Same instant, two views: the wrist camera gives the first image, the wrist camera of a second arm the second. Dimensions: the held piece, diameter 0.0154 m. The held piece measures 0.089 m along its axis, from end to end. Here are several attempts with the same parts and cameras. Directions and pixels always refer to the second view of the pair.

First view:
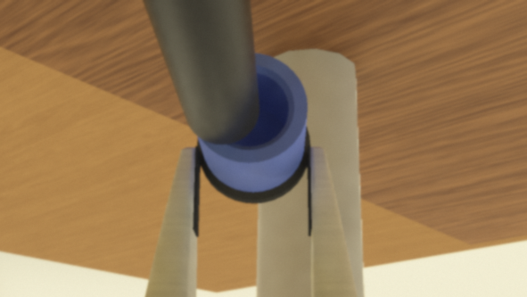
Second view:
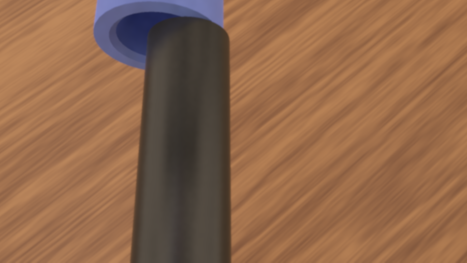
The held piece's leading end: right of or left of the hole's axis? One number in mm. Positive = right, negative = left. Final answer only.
5.4
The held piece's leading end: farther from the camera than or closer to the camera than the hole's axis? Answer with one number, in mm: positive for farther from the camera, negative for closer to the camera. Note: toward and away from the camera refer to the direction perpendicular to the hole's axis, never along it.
-1.3
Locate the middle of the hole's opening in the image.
(159, 41)
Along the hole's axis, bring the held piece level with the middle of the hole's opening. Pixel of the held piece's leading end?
(188, 40)

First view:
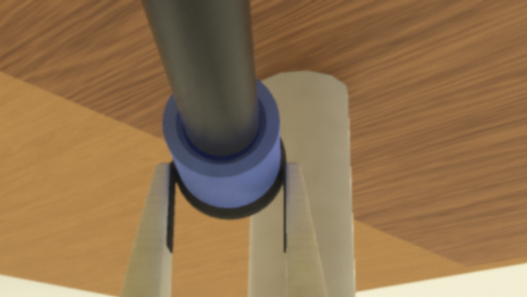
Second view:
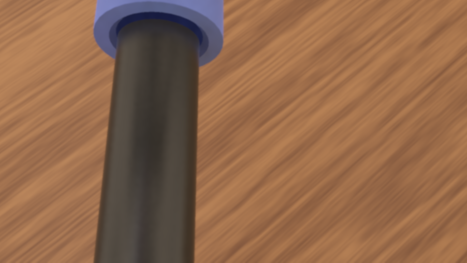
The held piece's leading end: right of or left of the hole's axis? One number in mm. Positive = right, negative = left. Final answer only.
-0.1
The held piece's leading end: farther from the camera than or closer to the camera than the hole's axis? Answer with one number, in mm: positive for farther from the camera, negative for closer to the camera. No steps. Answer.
0.2
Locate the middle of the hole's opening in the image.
(159, 41)
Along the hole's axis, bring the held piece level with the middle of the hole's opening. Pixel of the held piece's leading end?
(159, 42)

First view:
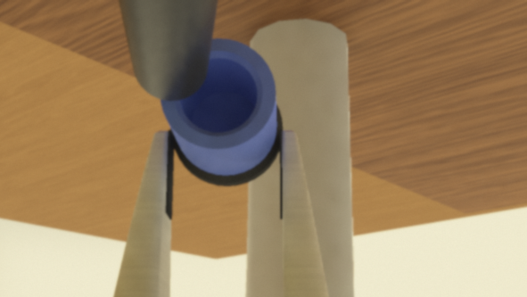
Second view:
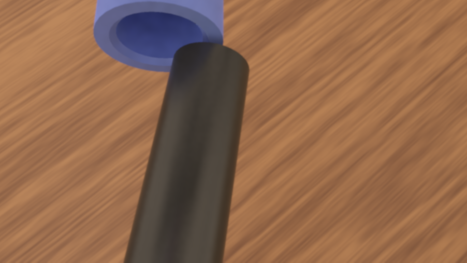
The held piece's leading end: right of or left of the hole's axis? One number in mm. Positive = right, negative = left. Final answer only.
10.1
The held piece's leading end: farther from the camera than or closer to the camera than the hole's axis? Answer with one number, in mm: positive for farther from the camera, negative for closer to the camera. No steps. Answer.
4.4
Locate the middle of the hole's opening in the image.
(159, 41)
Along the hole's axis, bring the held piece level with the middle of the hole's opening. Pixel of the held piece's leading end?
(211, 56)
